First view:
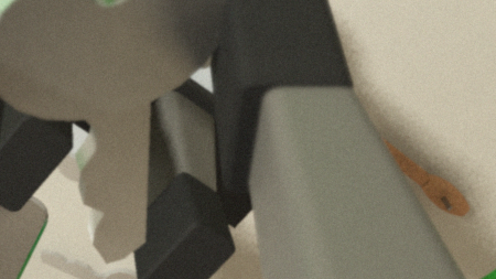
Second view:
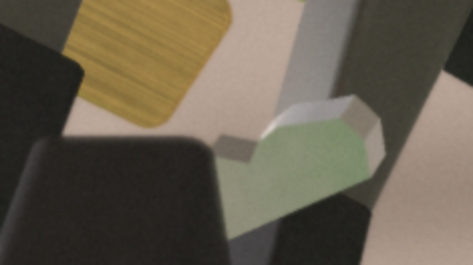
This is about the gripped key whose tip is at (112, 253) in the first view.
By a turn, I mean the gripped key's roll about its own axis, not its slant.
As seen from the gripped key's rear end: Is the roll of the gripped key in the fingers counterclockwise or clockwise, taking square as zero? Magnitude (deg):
Counterclockwise, 17 degrees

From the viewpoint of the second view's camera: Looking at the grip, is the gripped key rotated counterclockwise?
No

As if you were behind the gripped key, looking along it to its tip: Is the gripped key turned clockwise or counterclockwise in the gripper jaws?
Counterclockwise

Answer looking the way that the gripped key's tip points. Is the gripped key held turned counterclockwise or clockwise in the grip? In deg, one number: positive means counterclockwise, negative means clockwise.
17
